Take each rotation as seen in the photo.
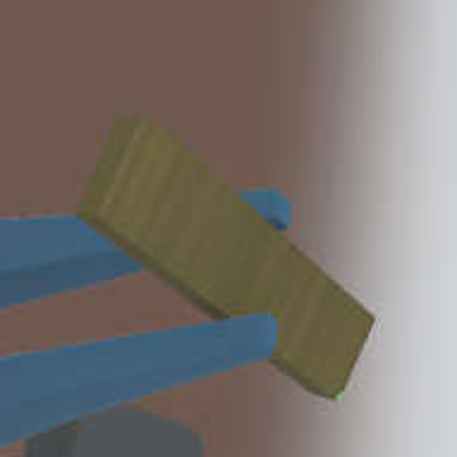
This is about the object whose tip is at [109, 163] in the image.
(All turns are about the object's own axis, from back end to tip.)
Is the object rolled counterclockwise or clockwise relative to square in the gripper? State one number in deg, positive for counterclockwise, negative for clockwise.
-22
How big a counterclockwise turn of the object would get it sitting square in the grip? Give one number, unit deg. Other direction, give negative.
22
